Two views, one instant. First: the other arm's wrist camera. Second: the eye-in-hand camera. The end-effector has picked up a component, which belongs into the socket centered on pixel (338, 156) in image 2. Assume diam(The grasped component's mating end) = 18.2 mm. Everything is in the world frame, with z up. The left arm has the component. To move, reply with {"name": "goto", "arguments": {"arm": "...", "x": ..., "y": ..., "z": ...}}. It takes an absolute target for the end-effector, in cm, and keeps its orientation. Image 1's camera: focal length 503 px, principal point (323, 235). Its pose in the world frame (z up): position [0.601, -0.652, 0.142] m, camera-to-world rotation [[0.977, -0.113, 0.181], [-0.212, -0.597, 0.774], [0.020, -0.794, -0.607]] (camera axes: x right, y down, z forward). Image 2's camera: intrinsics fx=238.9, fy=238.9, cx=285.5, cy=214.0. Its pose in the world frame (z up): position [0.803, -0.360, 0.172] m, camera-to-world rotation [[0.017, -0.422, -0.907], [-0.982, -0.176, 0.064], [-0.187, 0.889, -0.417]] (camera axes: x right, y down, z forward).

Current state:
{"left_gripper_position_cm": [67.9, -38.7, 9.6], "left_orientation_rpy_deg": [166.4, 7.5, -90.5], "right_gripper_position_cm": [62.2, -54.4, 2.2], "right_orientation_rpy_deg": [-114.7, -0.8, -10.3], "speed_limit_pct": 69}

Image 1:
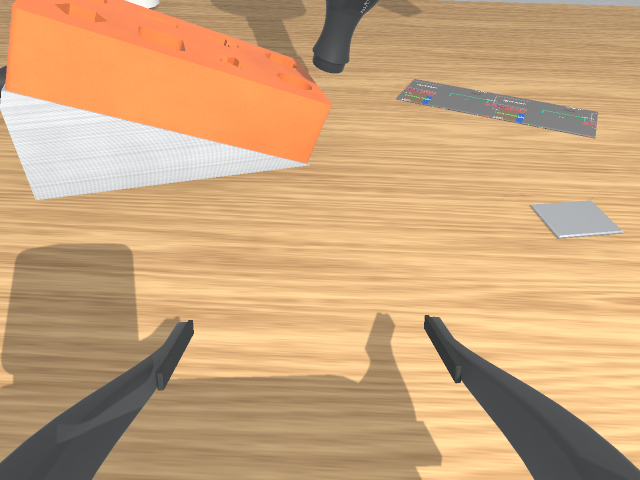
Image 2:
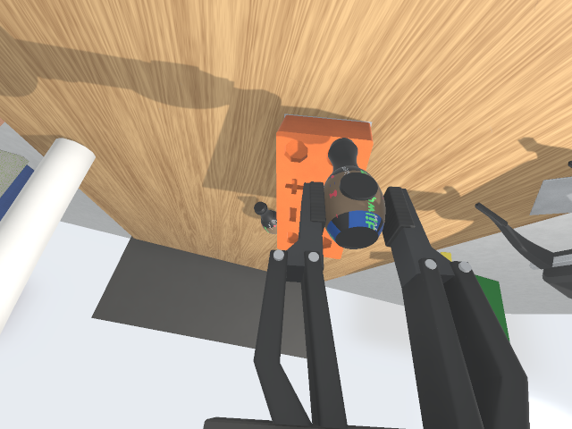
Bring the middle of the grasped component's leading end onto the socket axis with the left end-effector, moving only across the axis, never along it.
{"name": "goto", "arguments": {"arm": "left", "x": 66.5, "y": -38.8, "z": 10.1}}

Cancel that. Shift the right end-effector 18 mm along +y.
{"name": "goto", "arguments": {"arm": "right", "x": 62.2, "y": -52.6, "z": 2.2}}
